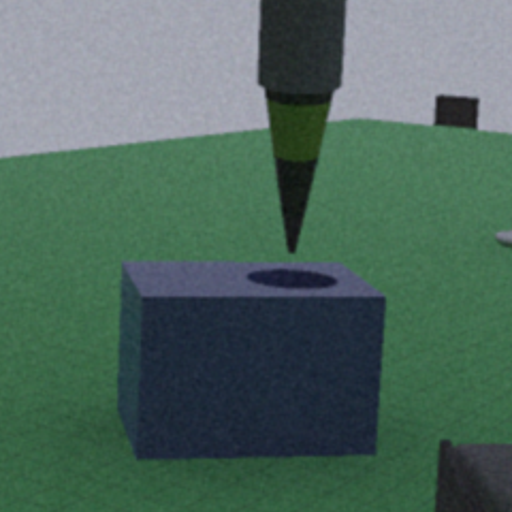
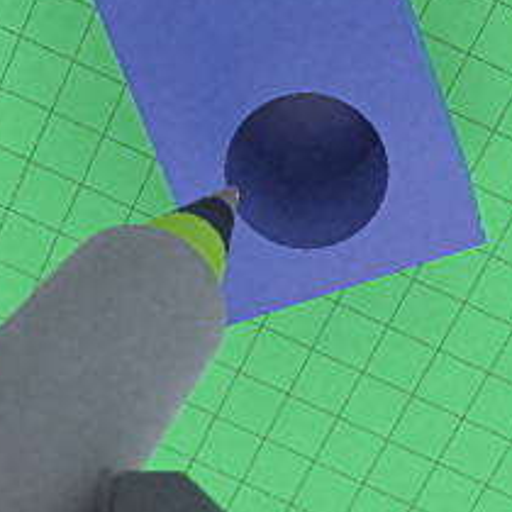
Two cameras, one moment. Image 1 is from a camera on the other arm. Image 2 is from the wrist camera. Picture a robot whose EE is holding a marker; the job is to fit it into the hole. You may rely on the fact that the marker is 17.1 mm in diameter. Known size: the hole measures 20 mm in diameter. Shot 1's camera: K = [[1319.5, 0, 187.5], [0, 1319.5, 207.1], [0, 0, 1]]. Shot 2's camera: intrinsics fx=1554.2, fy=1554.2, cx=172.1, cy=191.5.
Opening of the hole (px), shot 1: [292, 278]
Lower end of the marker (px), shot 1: [291, 252]
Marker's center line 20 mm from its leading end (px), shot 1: [295, 161]
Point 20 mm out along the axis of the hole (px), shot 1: [297, 187]
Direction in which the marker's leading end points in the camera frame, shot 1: [-0.02, 0.94, 0.33]
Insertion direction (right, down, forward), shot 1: [-0.04, 0.99, 0.16]
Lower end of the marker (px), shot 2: [231, 193]
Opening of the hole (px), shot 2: [306, 172]
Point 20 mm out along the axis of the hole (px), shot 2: [301, 225]
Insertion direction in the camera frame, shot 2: [0.11, -0.30, 0.95]
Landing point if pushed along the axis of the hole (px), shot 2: [236, 174]
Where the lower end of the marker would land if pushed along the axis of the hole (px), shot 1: [289, 287]

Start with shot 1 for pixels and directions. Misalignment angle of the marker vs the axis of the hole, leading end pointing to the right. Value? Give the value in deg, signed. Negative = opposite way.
0

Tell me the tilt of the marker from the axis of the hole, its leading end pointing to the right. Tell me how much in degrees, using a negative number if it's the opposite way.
0

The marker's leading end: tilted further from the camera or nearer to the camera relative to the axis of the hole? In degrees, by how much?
Further, 10°

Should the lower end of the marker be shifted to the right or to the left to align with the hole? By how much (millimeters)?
0 mm

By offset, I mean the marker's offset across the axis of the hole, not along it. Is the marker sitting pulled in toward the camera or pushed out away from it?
Pulled in toward the camera, 9 mm.

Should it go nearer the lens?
No

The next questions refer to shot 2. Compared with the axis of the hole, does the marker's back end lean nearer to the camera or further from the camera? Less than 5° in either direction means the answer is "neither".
neither

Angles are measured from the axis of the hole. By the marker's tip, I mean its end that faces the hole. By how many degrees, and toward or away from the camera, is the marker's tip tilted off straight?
2 degrees, toward the camera.
